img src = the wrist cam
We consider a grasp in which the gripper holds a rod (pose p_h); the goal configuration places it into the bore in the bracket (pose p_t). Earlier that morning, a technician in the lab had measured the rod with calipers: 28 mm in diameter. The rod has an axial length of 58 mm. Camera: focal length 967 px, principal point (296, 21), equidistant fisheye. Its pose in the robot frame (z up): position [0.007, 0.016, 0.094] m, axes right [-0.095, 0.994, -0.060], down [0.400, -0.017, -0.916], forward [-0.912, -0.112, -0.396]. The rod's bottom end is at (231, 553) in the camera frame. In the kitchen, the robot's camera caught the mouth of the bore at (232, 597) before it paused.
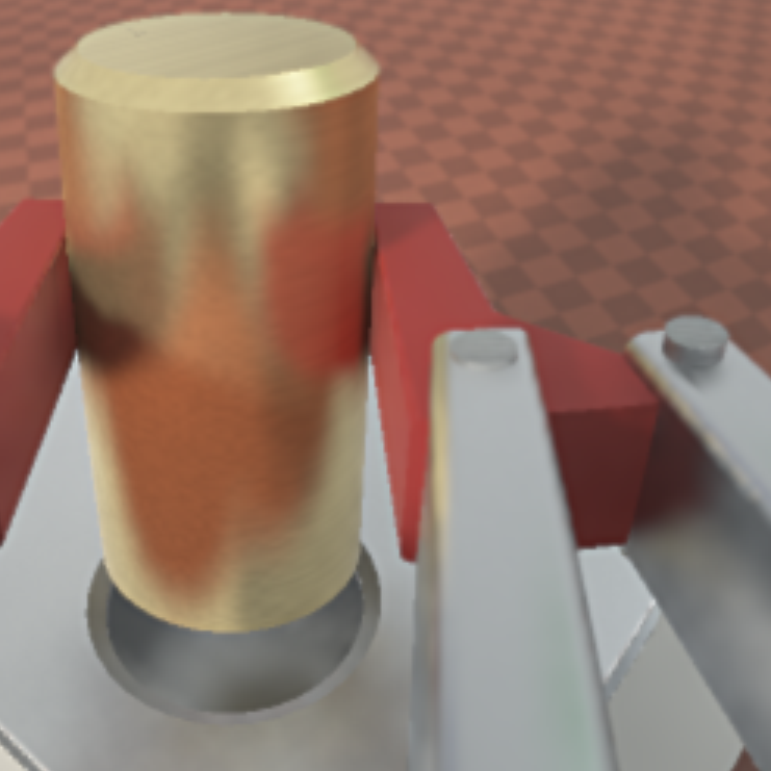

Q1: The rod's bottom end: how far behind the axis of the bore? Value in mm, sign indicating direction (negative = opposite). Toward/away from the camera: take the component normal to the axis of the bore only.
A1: 1.9

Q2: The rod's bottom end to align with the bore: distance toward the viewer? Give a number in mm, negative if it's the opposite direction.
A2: 1.9

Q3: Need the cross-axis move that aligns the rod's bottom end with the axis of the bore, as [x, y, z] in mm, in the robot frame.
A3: [2.1, -0.3, 0.0]

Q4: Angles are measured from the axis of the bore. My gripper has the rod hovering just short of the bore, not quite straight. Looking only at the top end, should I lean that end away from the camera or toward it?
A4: Toward the camera.

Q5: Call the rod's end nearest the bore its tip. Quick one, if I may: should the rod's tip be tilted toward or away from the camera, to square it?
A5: Away

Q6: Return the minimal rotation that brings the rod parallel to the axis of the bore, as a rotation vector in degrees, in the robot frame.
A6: [3, 12, 0]

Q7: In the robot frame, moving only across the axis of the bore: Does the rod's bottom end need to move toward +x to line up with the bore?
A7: Yes
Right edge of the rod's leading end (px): (338, 540)
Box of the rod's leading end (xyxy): [123, 487, 341, 630]
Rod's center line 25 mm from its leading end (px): (224, 369)
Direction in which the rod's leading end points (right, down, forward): [0.00, 0.98, 0.21]
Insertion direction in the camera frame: [0.06, 0.92, 0.40]
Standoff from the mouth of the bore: 6.3 mm
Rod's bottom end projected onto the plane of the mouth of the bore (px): (237, 583)
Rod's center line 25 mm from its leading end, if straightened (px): (204, 401)
